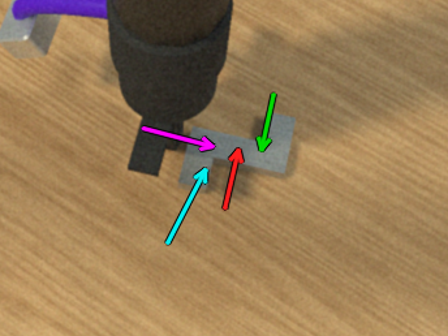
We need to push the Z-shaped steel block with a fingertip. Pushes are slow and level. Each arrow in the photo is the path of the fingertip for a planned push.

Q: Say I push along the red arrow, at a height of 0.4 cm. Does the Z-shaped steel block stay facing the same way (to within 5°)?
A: Yes.
